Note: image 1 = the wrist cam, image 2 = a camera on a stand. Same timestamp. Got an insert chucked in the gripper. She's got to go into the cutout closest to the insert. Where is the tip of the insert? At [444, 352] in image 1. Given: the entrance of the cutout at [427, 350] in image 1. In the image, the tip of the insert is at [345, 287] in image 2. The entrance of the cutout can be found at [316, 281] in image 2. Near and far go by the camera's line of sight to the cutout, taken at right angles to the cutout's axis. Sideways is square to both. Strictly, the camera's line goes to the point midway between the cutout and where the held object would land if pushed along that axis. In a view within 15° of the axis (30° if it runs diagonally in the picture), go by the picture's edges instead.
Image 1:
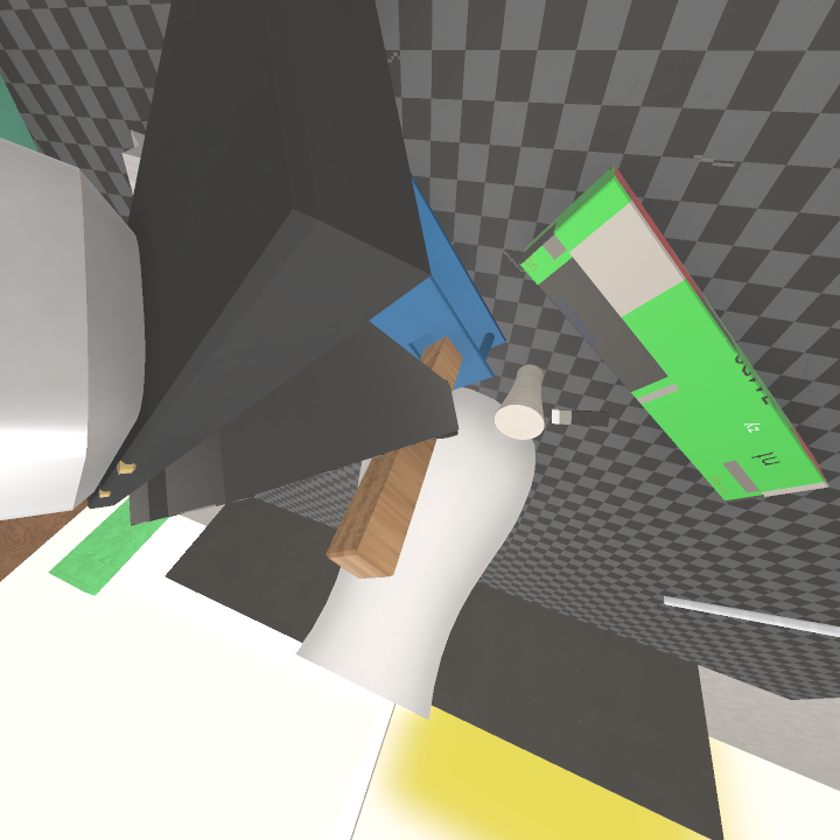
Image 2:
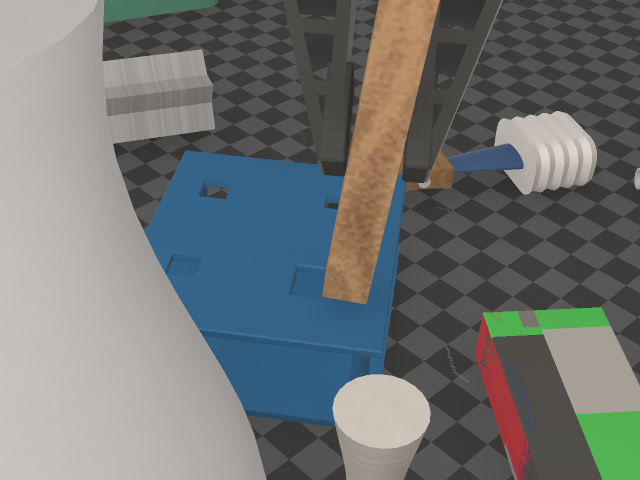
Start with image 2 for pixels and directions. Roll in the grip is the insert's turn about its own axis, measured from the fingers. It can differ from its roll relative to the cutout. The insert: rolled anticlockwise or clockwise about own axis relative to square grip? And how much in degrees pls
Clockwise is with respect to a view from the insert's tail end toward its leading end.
0.0°
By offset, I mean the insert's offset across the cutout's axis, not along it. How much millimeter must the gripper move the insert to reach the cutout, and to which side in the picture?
7.8 mm to the left
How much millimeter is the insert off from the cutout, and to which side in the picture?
7.8 mm to the right
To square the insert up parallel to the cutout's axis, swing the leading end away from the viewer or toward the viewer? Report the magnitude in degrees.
toward, 1.2°
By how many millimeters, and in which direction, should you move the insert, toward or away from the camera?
3.9 mm away from the camera
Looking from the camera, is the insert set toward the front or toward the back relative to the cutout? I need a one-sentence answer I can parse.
It is set toward the front.
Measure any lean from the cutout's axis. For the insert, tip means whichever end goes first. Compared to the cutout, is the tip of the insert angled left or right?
Left.
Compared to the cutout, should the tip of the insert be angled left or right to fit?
Right.
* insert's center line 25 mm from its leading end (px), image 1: [429, 388]
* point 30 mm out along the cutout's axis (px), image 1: [399, 395]
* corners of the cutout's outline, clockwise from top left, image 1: [408, 344], [429, 334], [445, 357], [424, 365]
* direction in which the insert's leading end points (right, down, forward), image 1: [0.25, -0.68, 0.69]
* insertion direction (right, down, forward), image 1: [0.34, -0.70, 0.62]
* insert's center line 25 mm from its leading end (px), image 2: [361, 212]
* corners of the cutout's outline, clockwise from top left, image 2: [297, 264], [341, 270], [335, 299], [289, 293]
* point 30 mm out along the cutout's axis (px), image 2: [319, 189]
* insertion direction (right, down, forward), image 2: [-0.03, 0.78, 0.62]
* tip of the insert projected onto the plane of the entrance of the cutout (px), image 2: [345, 292]
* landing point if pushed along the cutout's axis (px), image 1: [445, 349]
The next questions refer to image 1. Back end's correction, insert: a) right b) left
b
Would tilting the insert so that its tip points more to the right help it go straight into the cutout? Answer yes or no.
yes
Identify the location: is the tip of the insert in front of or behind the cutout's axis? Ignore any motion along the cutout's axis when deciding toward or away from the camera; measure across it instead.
in front
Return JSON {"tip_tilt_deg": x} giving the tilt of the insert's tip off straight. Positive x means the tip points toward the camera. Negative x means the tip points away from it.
{"tip_tilt_deg": -5.5}
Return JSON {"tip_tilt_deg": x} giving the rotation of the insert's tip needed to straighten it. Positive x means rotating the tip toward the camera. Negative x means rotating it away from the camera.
{"tip_tilt_deg": 5.5}
